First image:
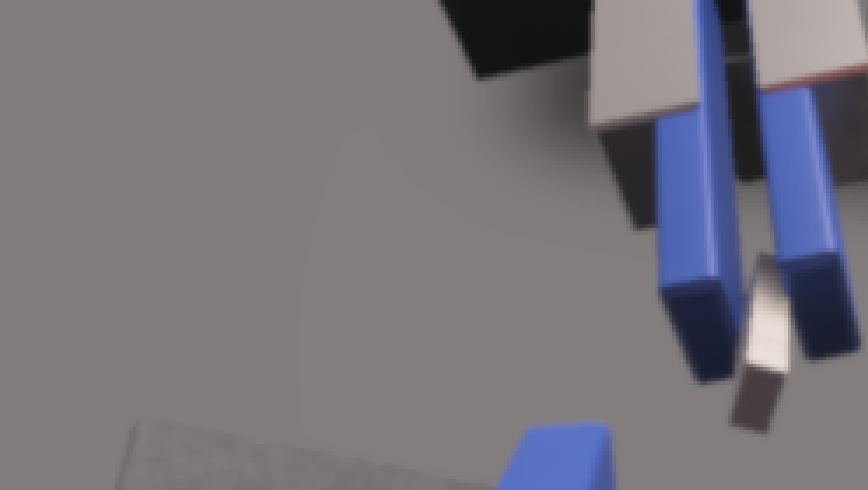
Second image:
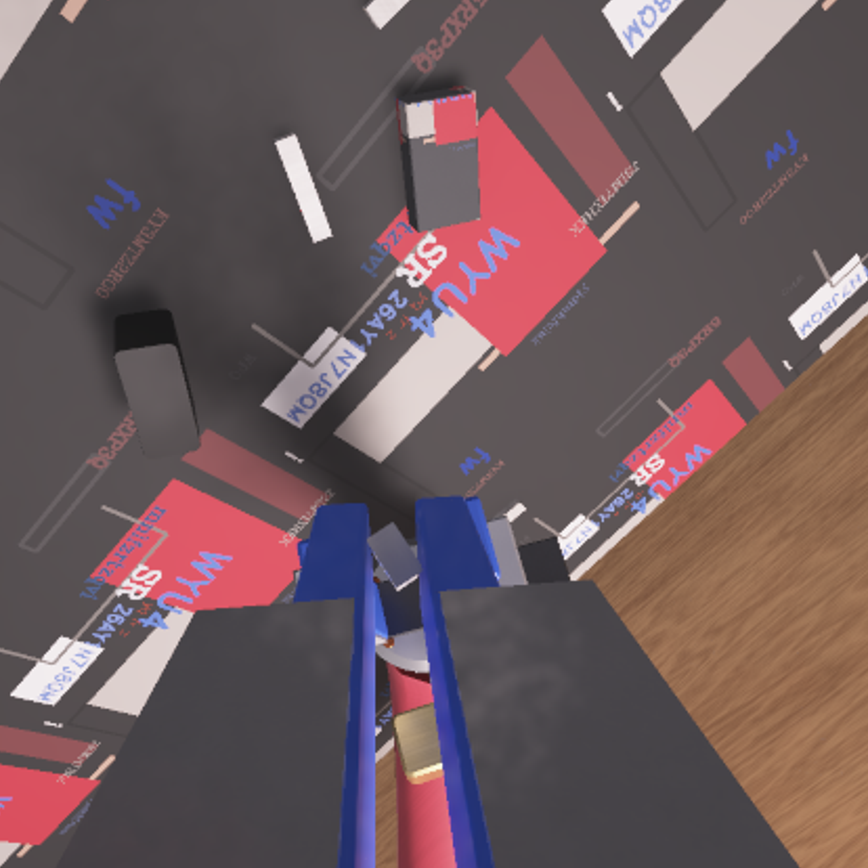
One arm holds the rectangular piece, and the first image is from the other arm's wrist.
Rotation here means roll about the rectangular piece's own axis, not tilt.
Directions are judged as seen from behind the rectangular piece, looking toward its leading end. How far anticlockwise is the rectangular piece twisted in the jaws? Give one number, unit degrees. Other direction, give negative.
29
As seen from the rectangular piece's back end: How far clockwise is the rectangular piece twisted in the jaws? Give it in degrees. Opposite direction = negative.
-29
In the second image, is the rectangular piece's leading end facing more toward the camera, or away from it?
Away
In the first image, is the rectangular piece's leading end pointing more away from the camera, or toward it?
Toward
